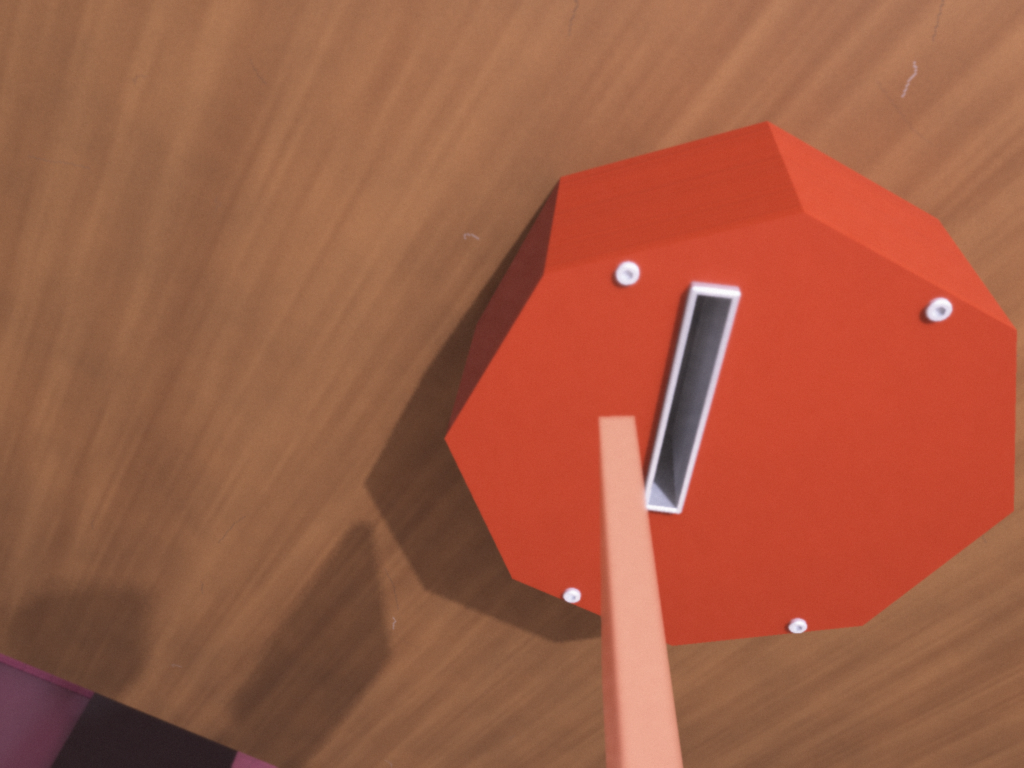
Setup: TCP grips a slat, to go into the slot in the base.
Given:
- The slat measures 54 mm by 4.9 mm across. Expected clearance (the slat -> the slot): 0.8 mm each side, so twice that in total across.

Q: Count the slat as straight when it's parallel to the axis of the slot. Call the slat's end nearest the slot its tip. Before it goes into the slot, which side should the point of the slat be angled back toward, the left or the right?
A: It should be angled back toward the right.
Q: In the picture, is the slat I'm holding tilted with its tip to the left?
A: Yes
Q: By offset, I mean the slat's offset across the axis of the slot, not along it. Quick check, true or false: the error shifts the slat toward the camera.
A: True
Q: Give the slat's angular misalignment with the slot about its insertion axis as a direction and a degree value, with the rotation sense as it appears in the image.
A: anticlockwise 8.0 deg
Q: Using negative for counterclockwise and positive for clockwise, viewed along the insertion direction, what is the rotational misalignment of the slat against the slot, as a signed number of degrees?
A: -8.0°
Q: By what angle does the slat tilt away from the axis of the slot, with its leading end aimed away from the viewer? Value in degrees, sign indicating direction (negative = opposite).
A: 5.0
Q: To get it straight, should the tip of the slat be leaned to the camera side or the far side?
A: Lean it 5.0° to the camera side.
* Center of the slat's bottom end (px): (616, 558)
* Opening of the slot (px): (685, 413)
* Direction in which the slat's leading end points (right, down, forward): [0.05, -0.51, 0.86]
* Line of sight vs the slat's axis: 43.2°
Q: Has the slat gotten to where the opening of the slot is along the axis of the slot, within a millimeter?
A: No
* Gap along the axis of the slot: 46.3 mm
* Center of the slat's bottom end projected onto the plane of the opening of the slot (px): (619, 385)
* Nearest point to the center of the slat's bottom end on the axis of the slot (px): (701, 591)
